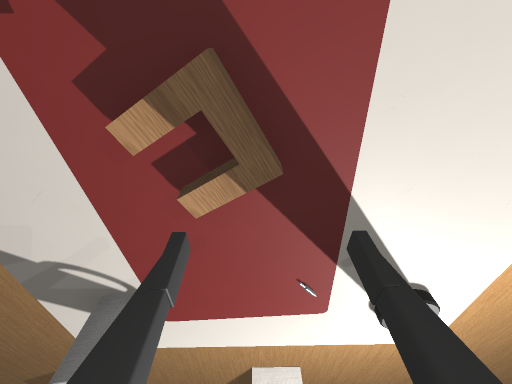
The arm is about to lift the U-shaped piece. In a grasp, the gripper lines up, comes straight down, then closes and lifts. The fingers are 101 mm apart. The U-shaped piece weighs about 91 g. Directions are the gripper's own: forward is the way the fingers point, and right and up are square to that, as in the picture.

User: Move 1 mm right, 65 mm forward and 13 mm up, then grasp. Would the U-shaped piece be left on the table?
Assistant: Yes.

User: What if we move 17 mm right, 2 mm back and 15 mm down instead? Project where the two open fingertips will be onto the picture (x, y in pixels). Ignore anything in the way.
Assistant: (217, 259) and (370, 257)

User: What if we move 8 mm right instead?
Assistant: (201, 241) and (361, 240)
